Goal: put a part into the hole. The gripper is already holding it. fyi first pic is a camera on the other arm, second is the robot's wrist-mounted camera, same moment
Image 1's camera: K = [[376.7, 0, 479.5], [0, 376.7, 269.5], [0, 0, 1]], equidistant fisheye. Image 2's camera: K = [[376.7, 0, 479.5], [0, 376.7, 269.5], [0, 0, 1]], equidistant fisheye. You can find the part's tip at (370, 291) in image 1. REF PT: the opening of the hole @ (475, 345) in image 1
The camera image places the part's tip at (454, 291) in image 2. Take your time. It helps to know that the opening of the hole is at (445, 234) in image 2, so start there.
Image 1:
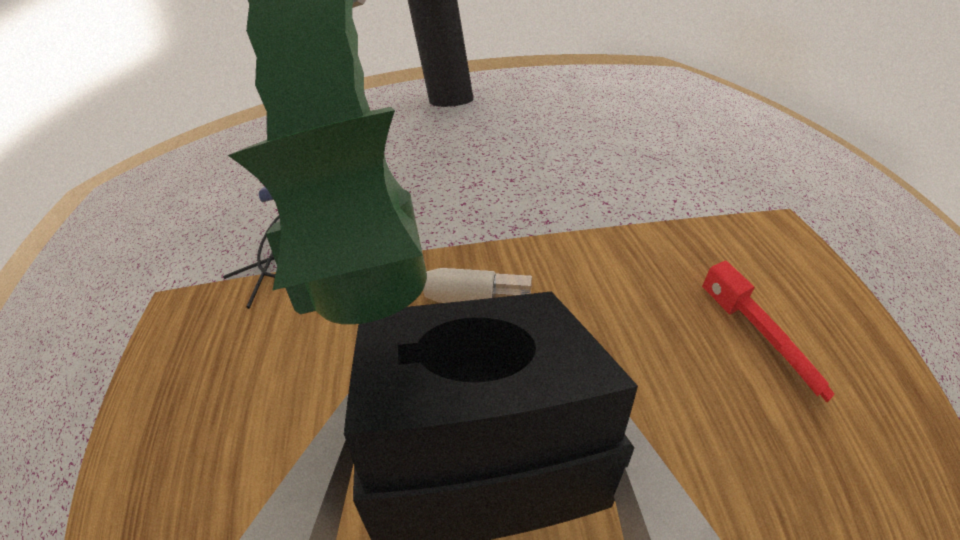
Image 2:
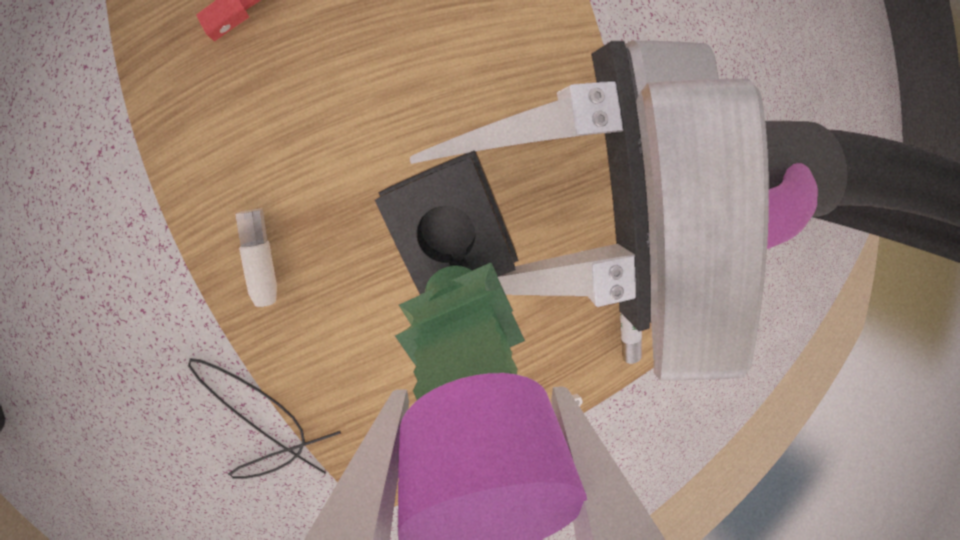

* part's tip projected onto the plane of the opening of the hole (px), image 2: (456, 279)
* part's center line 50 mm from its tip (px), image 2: (473, 417)
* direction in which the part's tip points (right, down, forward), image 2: [-0.13, -0.41, 0.90]
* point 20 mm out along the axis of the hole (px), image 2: (438, 254)
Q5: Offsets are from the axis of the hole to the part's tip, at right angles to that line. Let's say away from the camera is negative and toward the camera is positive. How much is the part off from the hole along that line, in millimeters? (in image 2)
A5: -13.4 mm
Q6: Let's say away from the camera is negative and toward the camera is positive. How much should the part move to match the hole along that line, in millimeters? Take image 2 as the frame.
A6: +13.4 mm
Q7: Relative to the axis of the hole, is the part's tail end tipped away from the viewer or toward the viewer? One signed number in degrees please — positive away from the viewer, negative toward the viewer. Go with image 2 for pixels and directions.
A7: 3
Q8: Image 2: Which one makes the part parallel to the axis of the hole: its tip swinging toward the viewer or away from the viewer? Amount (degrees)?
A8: away, 3°
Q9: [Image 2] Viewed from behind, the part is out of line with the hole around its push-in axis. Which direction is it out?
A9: Counterclockwise
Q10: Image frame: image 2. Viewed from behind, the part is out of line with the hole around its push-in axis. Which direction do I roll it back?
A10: Clockwise
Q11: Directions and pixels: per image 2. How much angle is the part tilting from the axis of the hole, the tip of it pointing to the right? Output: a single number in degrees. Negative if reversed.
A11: -9
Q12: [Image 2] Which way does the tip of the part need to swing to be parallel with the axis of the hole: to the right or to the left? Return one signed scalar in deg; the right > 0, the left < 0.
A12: 9
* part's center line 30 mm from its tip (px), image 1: (319, 79)
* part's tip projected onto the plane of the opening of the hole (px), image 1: (379, 346)
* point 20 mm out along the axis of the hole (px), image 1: (472, 216)
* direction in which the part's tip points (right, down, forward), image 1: [0.12, 0.88, 0.46]
